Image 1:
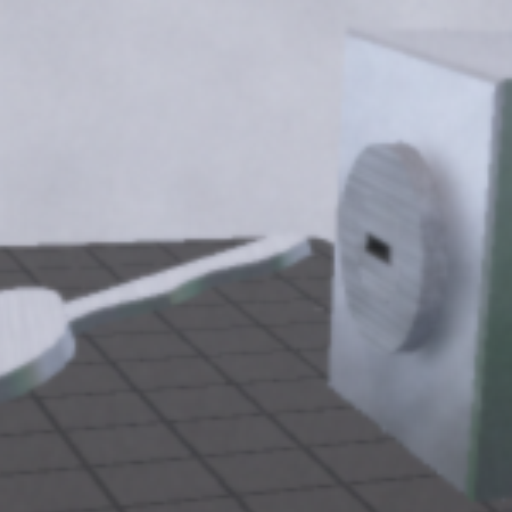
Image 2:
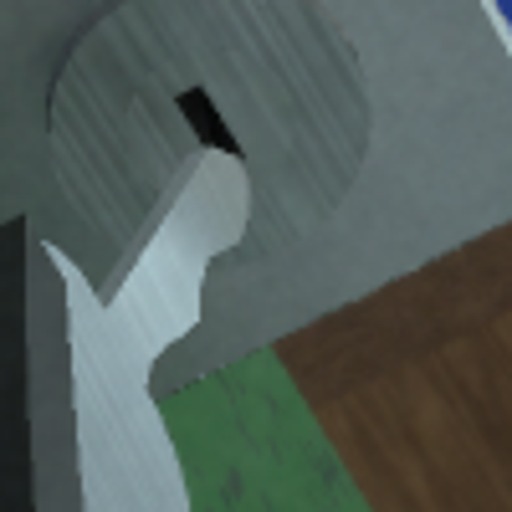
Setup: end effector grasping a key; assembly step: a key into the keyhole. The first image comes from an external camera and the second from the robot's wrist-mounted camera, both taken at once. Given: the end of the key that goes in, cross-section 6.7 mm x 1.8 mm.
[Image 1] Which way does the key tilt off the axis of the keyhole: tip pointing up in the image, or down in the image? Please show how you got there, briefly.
Tip at (307, 243)
30 mm back along its center line: (44, 329)
If it were straight, that would be at (36, 253)
The difference has a component of 77.2 px down in the image
At about 9.45 px/mm, that's 77.2 / 9.45 = 8.2 mm
Its rear end leans asin(8.2 / 30) = 16° that way, so its tip points up in the image
Final answer: up
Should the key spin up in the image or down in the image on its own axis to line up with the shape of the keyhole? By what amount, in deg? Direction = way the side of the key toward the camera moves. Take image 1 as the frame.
2 degrees up
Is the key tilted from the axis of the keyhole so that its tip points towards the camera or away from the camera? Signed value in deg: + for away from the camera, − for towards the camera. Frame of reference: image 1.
-15
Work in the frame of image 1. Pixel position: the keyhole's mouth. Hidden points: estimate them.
(378, 248)
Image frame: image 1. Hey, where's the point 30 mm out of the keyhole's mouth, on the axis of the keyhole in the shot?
(117, 259)
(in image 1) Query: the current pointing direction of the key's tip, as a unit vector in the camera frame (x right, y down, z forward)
[0.93, -0.32, 0.17]
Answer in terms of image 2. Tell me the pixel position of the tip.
(231, 172)
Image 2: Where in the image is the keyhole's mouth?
(209, 127)
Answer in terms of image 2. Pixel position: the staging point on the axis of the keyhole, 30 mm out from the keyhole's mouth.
(259, 337)
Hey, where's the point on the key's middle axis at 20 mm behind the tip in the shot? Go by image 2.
(148, 309)
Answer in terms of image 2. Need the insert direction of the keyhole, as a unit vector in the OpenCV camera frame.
[-0.05, -0.43, 0.90]
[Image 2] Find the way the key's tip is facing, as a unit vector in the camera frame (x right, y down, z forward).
[0.33, -0.41, 0.85]
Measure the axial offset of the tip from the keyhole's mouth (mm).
8.5
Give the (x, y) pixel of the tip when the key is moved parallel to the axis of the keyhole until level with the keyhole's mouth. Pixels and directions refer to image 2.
(219, 119)
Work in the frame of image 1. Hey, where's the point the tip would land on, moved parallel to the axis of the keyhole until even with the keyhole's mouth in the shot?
(378, 240)
